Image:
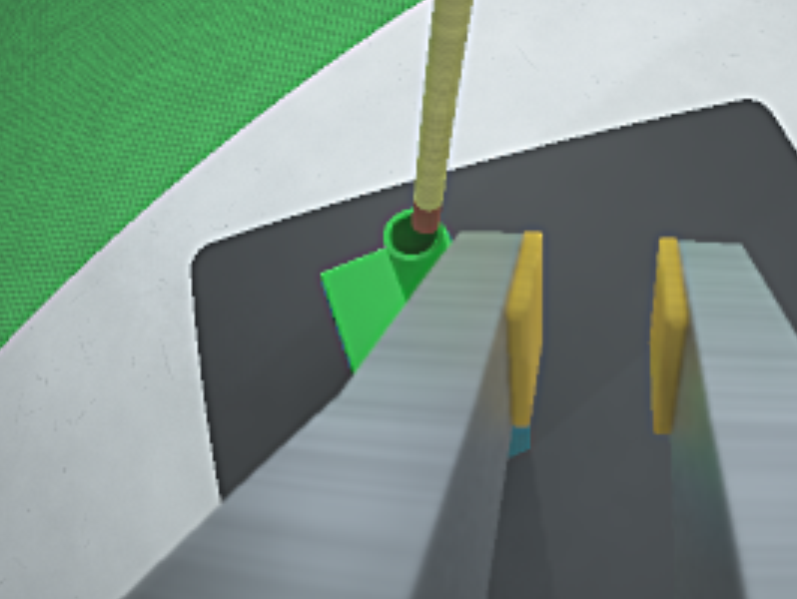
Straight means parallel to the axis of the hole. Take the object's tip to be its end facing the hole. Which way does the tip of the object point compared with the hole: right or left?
Left
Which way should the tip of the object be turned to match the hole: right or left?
Right
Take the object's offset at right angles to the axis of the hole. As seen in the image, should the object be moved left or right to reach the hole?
Left
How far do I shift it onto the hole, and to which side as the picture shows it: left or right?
3.7 mm to the left
